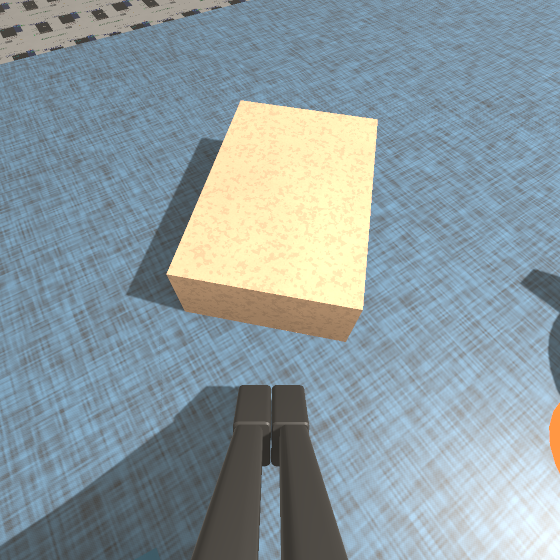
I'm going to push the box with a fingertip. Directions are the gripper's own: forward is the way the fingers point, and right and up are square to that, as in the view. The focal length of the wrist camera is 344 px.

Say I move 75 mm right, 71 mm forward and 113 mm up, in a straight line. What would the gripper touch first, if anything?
The box
